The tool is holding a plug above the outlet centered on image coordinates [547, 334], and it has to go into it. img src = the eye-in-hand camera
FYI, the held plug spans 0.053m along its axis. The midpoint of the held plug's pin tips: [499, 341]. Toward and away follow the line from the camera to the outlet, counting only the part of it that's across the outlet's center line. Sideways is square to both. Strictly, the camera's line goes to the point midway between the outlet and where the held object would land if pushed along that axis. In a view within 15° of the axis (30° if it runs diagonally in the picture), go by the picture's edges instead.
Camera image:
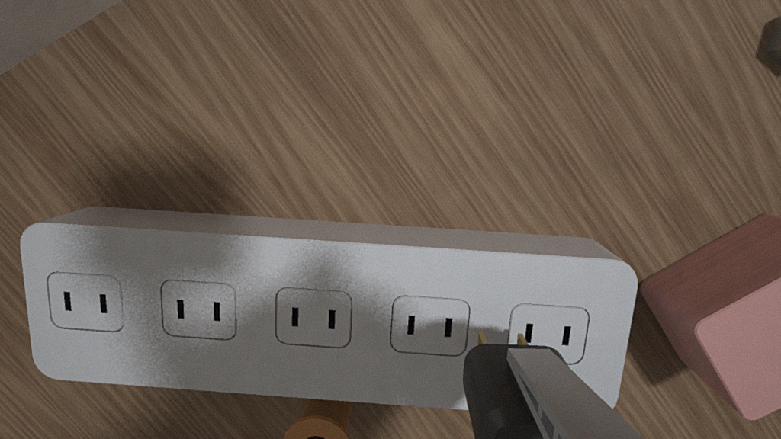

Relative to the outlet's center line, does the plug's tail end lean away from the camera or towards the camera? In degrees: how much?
1 deg away
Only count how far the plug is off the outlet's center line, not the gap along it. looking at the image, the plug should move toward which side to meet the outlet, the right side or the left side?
the right side
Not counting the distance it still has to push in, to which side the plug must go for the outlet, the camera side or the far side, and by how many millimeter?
To the far side, 8.3 mm.
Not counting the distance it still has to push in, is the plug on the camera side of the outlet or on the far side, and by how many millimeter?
On the camera side, 8.3 mm.
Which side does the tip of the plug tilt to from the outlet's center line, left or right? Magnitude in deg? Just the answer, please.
1 deg left
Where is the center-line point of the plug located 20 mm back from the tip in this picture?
[512, 373]
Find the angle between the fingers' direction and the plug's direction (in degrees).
3
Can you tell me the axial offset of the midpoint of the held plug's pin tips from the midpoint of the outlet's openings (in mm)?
6.6
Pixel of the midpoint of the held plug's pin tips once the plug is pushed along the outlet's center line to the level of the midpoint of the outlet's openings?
[496, 332]
